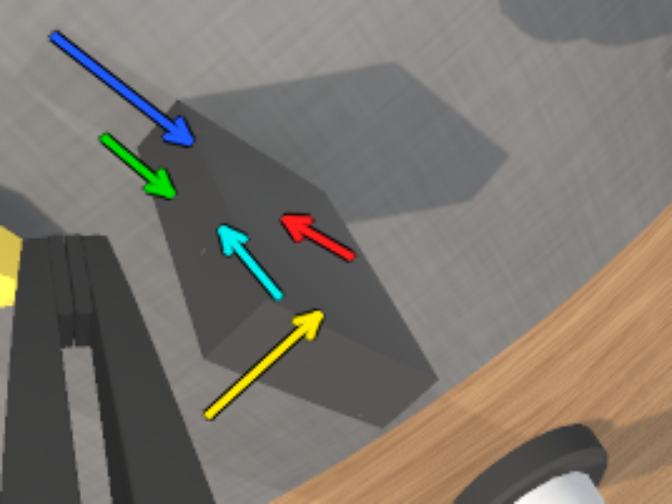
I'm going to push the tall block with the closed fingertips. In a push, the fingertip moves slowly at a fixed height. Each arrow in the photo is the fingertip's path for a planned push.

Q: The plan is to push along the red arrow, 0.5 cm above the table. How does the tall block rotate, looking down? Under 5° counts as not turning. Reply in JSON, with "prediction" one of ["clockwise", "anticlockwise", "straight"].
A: {"prediction": "straight"}
